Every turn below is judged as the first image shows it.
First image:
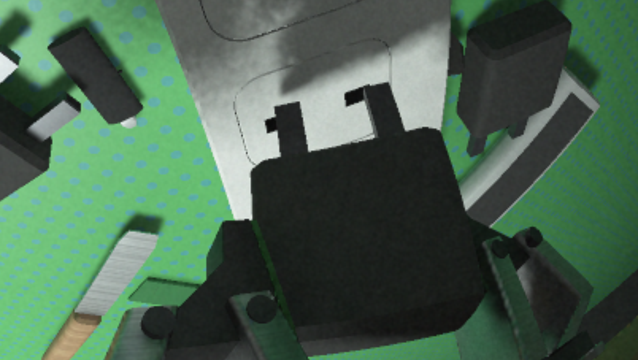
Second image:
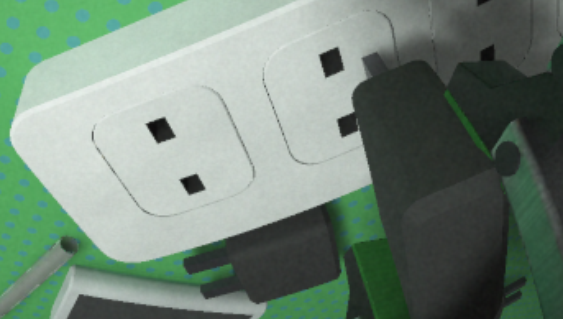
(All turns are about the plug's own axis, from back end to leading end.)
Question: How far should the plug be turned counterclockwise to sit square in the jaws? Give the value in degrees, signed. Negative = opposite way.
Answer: -29.8

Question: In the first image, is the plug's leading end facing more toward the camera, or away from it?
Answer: Away
